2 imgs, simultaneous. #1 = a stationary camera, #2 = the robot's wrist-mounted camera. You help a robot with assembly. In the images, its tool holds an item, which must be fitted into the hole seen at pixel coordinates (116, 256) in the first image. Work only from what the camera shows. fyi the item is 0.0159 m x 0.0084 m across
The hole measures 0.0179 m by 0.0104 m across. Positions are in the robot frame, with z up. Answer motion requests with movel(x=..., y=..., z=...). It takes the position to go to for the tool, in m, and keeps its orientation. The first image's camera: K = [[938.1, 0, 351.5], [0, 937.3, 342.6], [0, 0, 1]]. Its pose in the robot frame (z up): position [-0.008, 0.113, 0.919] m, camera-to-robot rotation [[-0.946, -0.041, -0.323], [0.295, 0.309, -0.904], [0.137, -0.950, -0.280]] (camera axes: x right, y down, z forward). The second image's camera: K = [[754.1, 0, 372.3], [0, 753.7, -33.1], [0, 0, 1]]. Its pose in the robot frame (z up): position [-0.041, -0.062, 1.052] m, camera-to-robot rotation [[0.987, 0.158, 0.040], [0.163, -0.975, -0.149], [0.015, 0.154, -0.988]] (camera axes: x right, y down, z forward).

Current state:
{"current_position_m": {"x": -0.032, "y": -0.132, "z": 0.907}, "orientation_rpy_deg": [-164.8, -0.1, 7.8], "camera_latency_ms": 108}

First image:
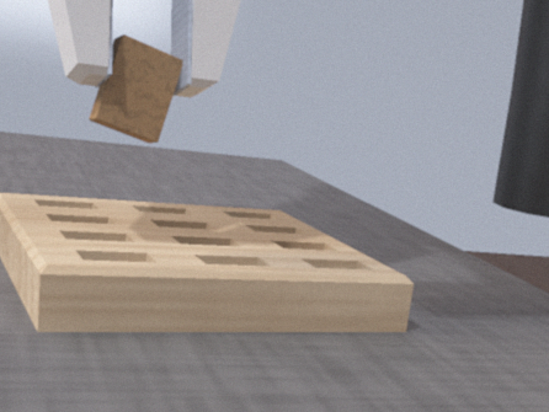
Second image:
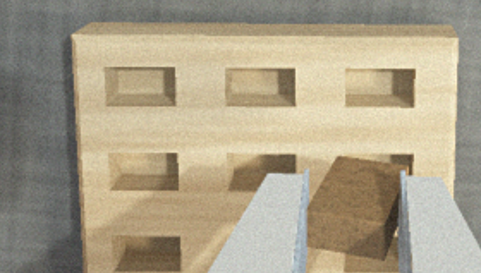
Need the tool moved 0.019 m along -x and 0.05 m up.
movel(x=-0.051, y=-0.132, z=0.957)
